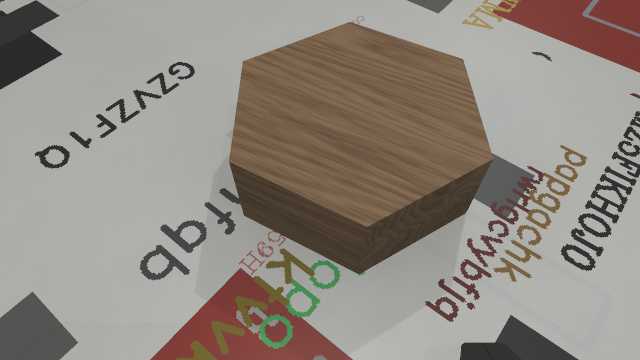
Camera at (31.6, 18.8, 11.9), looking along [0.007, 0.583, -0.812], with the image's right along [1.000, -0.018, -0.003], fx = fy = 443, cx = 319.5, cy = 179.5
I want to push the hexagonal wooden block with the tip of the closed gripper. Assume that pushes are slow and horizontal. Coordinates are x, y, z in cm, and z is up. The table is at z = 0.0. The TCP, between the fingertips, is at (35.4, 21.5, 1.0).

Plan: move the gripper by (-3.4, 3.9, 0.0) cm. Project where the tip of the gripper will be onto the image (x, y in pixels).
(330, 213)

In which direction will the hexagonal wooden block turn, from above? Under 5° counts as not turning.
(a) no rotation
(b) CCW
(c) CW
c
